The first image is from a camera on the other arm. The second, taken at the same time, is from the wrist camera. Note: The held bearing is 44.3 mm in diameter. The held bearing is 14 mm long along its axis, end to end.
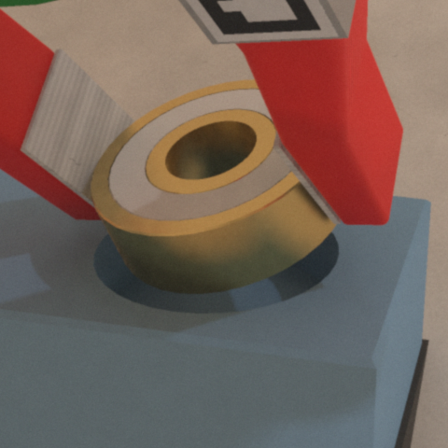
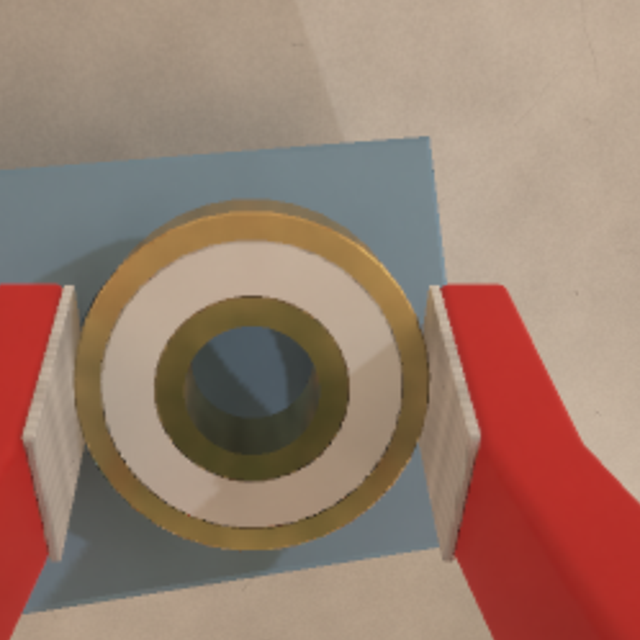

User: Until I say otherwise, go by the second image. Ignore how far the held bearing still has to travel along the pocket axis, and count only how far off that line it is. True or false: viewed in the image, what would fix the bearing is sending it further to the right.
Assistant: False
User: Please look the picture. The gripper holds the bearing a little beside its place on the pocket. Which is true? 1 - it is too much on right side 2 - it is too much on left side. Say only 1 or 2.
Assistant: 1
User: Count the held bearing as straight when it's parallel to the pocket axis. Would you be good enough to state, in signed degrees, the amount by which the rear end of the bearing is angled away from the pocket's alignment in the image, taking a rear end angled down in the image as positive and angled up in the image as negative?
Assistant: +18°
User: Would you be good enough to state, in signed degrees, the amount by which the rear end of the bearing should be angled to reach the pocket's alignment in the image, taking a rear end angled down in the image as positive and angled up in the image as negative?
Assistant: -18°
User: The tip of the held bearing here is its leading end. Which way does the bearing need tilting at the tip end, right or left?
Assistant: Left
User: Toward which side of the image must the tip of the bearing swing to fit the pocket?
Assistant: Left
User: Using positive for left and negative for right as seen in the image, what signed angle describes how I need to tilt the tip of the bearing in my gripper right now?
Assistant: 9°
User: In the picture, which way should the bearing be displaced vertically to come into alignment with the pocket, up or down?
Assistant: Down
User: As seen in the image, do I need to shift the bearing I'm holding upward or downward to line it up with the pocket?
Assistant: downward
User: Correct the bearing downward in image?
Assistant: Yes
